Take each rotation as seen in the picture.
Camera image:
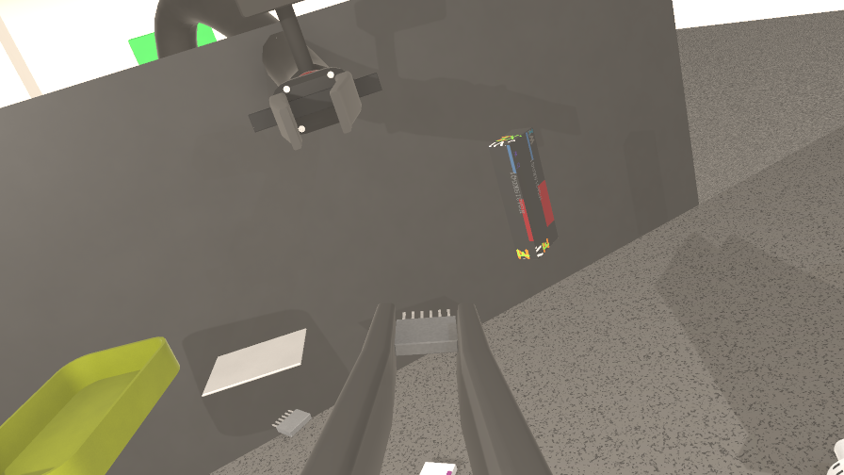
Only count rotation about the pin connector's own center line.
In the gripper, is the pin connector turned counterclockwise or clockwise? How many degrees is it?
counterclockwise, 4°

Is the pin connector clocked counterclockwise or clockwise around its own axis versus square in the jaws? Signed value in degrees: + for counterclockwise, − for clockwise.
4
